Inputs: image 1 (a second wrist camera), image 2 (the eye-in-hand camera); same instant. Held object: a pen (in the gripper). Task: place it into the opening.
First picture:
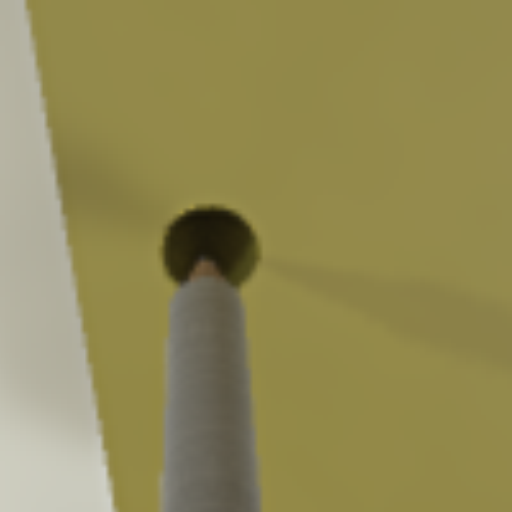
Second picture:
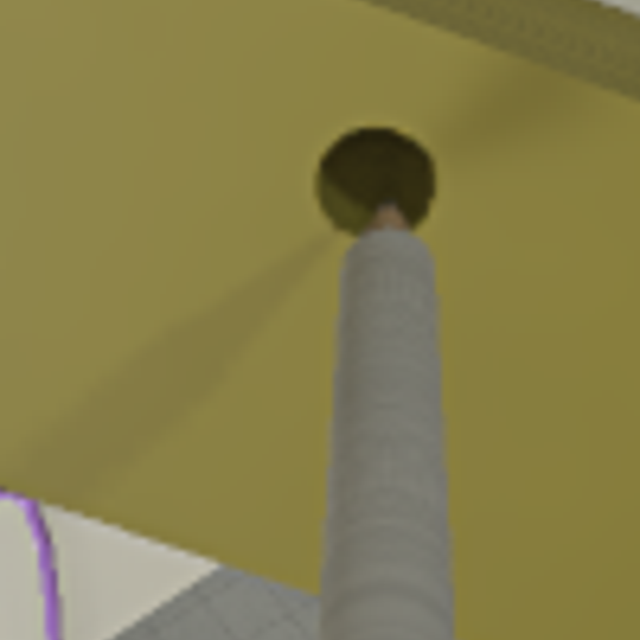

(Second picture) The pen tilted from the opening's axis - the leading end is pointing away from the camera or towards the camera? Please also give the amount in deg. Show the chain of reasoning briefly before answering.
Leading end at (388,203)
50 mm back along its center line: (387,462)
If it were straight, that would be at (388,459)
The difference has a component of 2.5 px away from the camera
At about 12.54 px/mm, that's 2.5 / 12.54 = 0.2 mm
Its rear end leans asin(0.2 / 50) = 0° that way
=> 0 degrees
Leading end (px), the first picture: (205,258)
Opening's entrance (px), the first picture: (210,252)
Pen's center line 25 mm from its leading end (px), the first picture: (207,343)
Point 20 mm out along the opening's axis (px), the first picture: (211,316)
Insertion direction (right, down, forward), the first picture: [0.00, -0.23, 0.97]
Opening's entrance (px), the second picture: (375,185)
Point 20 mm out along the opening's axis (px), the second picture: (374,265)
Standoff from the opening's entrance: 4.9 mm
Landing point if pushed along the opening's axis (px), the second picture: (388,185)
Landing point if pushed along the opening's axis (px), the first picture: (205,244)
